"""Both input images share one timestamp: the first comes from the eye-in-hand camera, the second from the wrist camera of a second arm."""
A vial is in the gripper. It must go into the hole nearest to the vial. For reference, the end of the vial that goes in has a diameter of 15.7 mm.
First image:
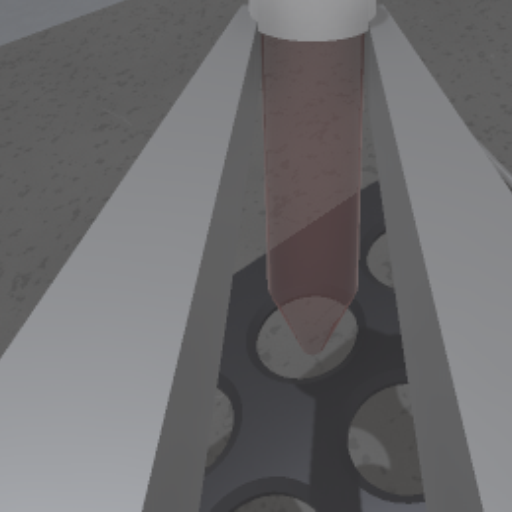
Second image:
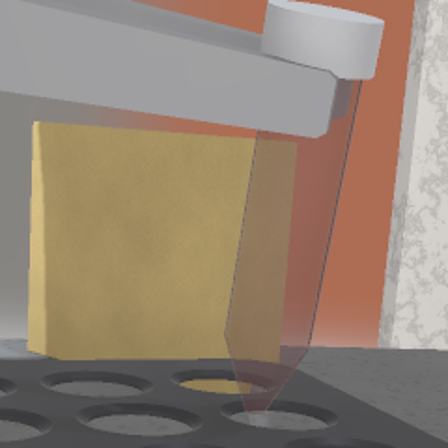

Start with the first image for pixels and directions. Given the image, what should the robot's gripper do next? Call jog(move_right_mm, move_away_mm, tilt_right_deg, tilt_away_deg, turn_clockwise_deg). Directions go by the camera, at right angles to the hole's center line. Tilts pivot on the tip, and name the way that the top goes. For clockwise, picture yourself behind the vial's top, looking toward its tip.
jog(-0.5, 4.7, -12, -5, 0)
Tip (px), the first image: [312, 346]
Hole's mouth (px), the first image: [305, 330]
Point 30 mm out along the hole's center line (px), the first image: [272, 206]
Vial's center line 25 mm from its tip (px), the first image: [312, 229]
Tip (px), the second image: [254, 409]
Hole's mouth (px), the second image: [279, 413]
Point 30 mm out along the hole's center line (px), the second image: [293, 253]
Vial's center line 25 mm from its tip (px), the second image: [277, 284]
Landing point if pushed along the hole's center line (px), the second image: [254, 412]
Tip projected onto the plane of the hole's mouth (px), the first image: [313, 349]
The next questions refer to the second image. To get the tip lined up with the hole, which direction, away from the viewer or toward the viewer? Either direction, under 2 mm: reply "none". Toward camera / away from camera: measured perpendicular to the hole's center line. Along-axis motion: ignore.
none
